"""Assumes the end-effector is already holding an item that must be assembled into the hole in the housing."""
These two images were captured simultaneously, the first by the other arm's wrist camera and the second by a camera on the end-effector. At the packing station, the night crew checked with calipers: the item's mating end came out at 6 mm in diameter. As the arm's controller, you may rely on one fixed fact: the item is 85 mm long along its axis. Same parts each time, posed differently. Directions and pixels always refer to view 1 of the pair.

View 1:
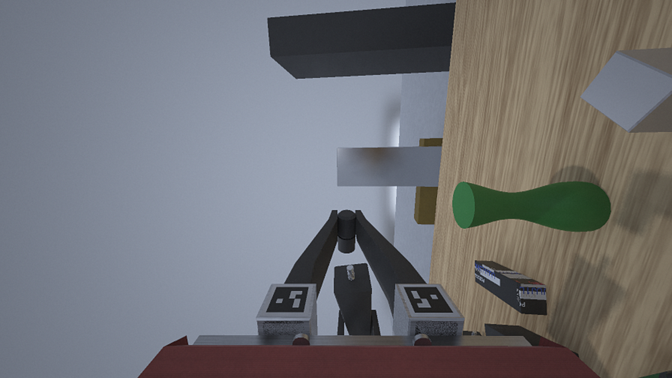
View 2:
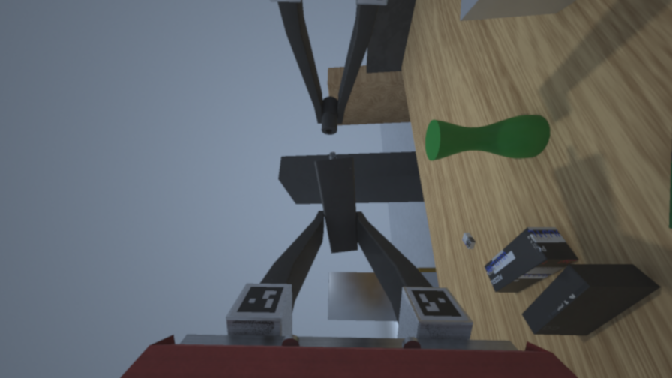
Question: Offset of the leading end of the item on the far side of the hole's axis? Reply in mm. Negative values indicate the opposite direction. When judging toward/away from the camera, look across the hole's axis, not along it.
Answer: 1.0
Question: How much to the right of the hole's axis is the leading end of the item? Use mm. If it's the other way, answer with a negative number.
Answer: 3.3
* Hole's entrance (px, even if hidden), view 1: (346, 248)

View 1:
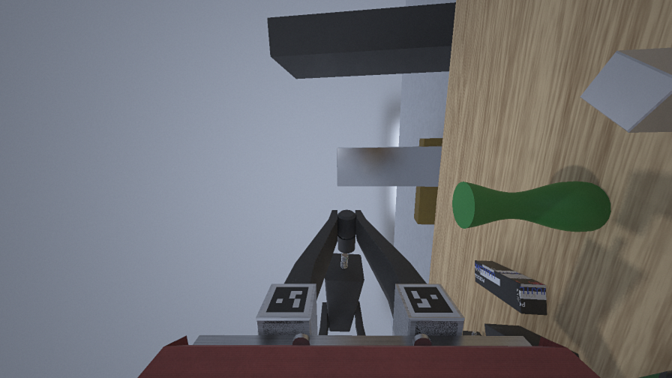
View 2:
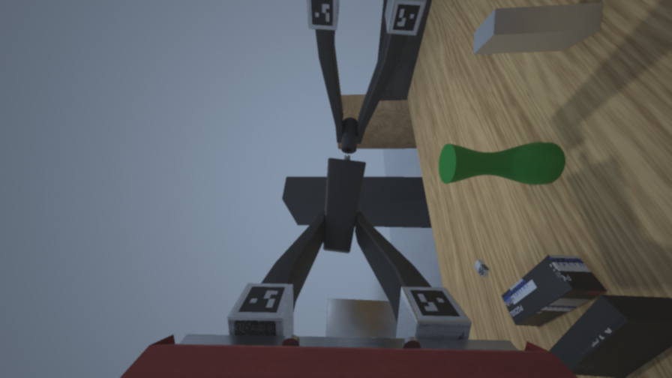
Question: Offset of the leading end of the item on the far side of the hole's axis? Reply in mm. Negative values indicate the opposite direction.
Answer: -0.5
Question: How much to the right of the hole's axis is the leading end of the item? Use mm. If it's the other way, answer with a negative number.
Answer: -1.1
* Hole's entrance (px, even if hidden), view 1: (346, 248)
